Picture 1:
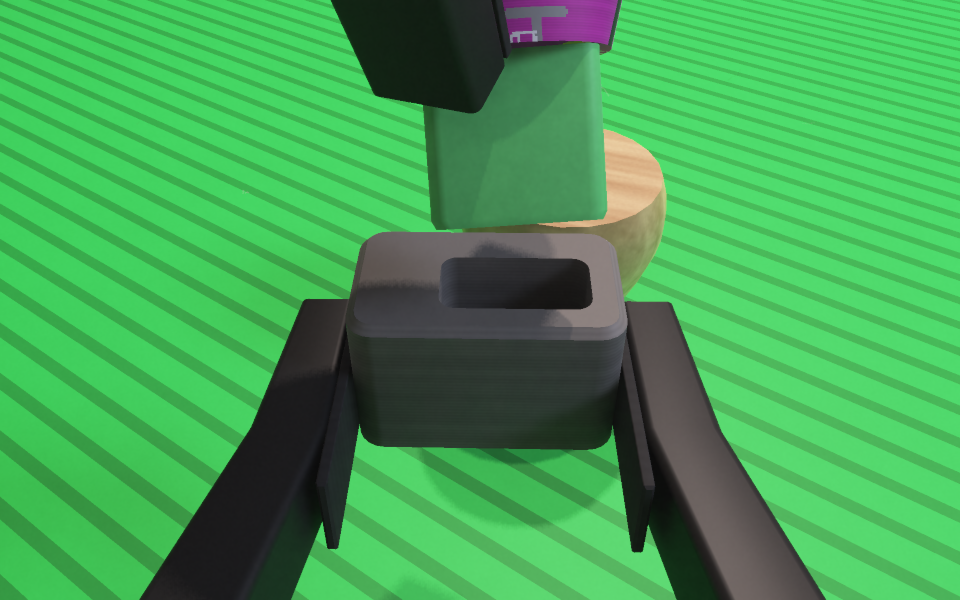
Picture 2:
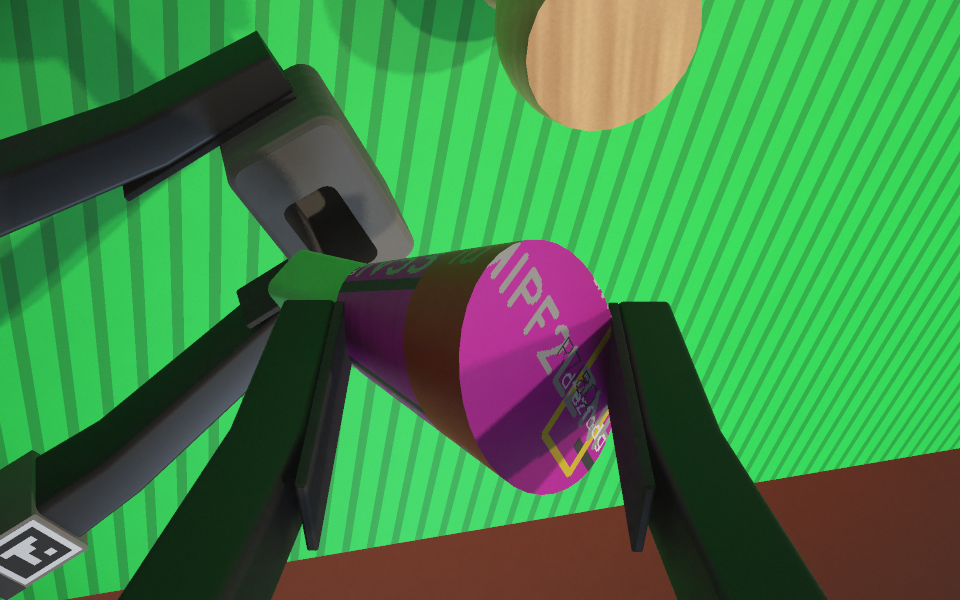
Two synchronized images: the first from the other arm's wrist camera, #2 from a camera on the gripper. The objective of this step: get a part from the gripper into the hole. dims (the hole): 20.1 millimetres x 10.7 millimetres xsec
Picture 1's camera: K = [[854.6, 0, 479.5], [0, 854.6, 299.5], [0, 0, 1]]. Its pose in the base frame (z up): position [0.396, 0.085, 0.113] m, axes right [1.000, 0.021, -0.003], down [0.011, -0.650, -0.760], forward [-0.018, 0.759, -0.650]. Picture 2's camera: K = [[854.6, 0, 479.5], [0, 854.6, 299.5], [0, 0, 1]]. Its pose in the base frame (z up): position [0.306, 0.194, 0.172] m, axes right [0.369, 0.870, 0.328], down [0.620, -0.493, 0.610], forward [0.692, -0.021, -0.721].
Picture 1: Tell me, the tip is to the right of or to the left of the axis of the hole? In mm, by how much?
right, 0.3 mm
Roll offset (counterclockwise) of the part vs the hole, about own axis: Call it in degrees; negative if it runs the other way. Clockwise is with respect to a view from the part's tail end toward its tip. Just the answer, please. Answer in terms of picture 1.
-1
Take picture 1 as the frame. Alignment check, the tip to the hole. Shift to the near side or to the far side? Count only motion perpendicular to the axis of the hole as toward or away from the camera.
far side
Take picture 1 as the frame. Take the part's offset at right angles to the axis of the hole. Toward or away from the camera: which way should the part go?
Away from the camera
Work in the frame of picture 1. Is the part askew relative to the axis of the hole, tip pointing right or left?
right
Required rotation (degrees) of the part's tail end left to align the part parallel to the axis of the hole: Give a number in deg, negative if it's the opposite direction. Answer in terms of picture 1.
-6
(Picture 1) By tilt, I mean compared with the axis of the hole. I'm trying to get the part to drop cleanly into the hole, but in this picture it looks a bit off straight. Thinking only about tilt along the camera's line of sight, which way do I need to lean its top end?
Toward the camera
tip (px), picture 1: (519, 224)
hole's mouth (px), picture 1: (515, 282)
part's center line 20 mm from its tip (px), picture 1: (508, 46)
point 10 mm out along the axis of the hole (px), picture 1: (517, 220)
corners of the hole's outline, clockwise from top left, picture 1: (441, 257), (588, 258), (594, 309), (437, 307)
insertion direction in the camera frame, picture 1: [0.00, 0.76, 0.65]
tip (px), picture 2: (312, 304)
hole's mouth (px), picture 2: (332, 234)
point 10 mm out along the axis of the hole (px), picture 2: (344, 265)
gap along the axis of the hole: 14.9 mm
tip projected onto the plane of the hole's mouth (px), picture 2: (297, 254)
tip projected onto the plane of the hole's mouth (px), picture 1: (516, 320)
